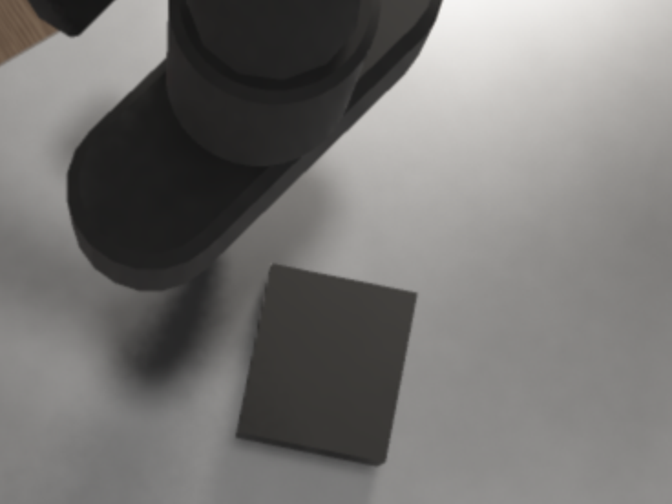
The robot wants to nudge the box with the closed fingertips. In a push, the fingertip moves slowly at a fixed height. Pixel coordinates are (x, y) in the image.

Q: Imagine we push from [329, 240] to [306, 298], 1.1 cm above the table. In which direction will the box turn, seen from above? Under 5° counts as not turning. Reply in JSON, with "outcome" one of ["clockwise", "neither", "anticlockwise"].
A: {"outcome": "anticlockwise"}
